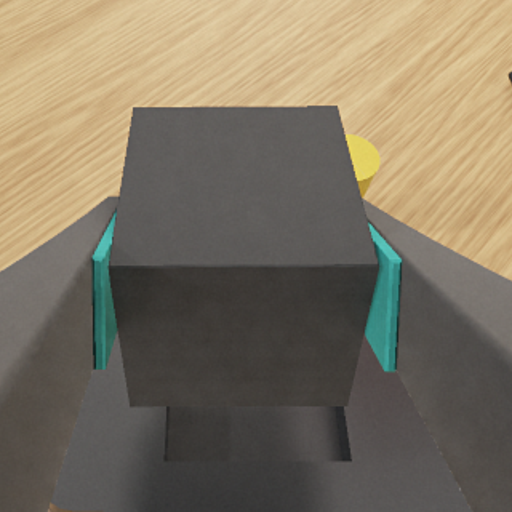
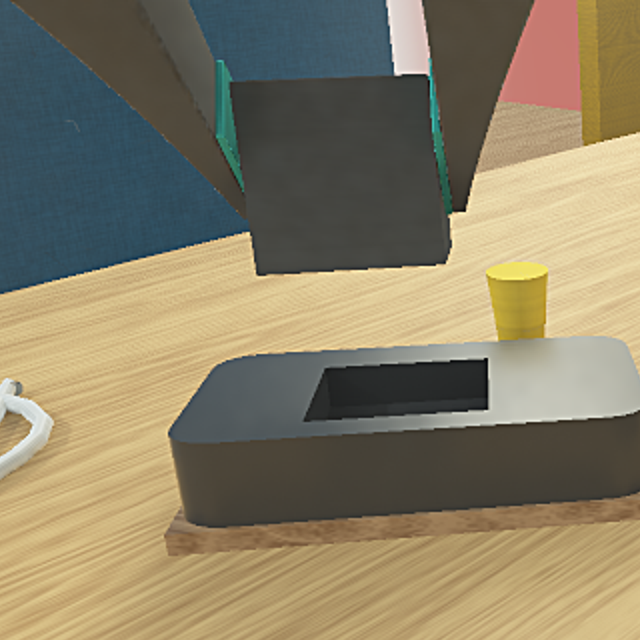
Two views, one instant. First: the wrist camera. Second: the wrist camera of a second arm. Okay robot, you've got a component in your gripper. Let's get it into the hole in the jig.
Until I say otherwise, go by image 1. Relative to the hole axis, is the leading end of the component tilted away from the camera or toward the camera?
Toward
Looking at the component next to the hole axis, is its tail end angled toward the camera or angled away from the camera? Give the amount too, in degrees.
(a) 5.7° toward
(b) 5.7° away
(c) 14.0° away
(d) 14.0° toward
b
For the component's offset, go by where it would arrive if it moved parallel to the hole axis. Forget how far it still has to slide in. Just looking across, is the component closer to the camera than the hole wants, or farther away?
closer
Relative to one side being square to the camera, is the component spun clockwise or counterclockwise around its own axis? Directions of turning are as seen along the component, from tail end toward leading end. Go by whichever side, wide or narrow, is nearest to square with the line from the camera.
Counterclockwise
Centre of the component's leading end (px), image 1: [235, 315]
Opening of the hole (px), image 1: [253, 371]
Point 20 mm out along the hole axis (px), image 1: [257, 330]
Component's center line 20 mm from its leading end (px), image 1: [236, 251]
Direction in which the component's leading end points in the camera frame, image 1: [0.01, 0.79, 0.62]
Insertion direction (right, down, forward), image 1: [0.00, 0.72, 0.69]
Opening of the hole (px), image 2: [402, 387]
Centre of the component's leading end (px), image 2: [362, 260]
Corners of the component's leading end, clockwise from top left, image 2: [256, 276], [287, 256], [452, 247], [446, 265]
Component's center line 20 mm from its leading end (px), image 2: [351, 172]
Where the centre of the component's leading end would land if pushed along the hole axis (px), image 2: [378, 393]
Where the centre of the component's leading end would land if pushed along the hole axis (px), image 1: [231, 385]
